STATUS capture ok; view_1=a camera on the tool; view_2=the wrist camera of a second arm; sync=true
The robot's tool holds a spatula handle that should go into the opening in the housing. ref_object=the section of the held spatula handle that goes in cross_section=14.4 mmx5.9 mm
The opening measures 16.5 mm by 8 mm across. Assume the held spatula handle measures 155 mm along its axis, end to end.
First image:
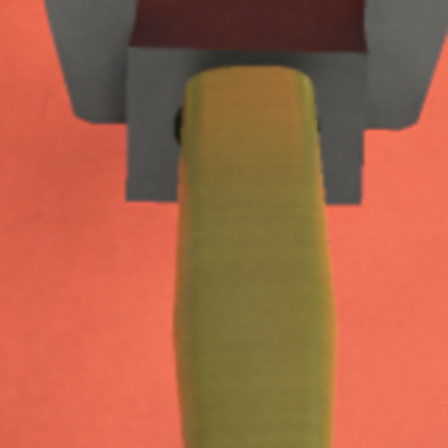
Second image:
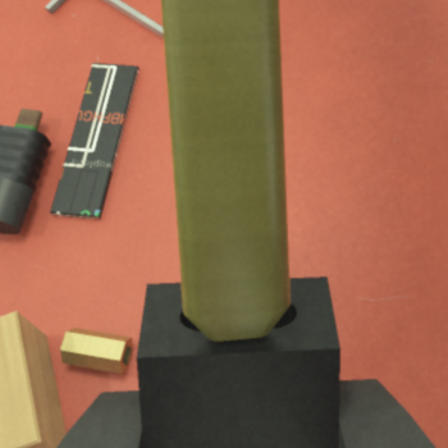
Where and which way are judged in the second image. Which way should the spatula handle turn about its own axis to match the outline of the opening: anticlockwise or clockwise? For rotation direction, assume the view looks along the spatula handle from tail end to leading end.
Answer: Clockwise

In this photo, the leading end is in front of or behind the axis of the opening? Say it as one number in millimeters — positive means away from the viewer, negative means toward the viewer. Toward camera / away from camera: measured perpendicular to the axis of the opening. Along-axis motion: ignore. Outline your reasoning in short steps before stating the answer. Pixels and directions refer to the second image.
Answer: The second image: leading end at (238, 332), opening at (238, 314)
The first image: leading end at (248, 80), opening at (246, 128)
Let g be the gap along the axis, d the offset away from the second image's camera, and s the offset to the right in the second image
s ≈ -0.1 mm
In the second image it looks -2.5 mm out along the axis: 0.84 g + 0.55 d = -2.5
In the first image it looks -5.3 mm out along the axis: 0.31 g + 0.95 d + 0.01 s = -5.3
Solving: g = 0.9 mm, d = -5.9 mm
So: -5.9

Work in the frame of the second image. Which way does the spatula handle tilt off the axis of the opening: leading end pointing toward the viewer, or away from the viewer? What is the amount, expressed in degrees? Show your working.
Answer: Leading end at (238, 332)
30 mm back along its center line: (227, 120)
If it were straight, that would be at (232, 127)
The difference has a component of 8.6 px away from the viewer
At about 3.02 px/mm, that's 8.6 / 3.02 = 2.8 mm
Its tail end leans asin(2.8 / 30) = 5° that way, so its leading end points toward the viewer
So: Toward, 5°

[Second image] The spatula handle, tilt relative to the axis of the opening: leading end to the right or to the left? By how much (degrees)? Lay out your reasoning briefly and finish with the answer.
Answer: Leading end at (238, 332)
30 mm back along its center line: (227, 120)
If it were straight, that would be at (232, 127)
The difference has a component of 5.7 px to the left
At about 8.03 px/mm, that's 5.7 / 8.03 = 0.7 mm
Its tail end leans asin(0.7 / 30) = 1° that way, so its leading end points to the right
So: Right, 1°
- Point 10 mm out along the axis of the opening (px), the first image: (245, 156)
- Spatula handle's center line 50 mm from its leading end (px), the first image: (253, 290)
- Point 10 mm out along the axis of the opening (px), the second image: (236, 252)
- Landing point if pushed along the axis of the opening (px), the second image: (238, 338)
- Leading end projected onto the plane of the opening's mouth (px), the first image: (248, 78)

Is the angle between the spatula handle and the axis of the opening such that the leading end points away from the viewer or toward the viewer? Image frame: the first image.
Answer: Toward

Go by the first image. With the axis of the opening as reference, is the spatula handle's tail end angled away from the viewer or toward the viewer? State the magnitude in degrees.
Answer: Away, 5°
